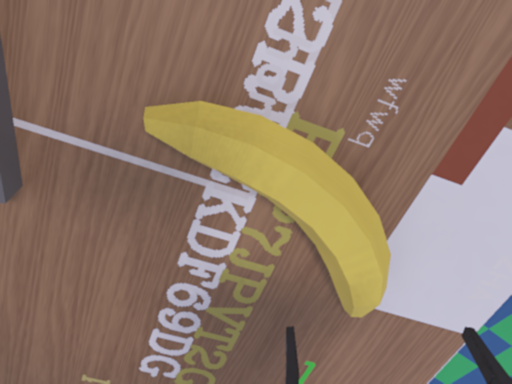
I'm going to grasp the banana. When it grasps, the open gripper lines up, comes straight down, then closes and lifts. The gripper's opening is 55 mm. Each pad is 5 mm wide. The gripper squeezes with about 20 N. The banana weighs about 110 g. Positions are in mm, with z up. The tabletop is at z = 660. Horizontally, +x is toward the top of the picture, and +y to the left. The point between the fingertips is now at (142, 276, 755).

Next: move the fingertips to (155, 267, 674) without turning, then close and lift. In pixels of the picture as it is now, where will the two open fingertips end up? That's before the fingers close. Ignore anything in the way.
(300, 175) and (415, 176)

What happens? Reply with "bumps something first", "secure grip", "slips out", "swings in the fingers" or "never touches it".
bumps something first

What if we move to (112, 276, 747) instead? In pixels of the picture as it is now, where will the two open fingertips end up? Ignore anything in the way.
(288, 368) and (433, 368)

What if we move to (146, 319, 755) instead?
(158, 323) and (331, 323)
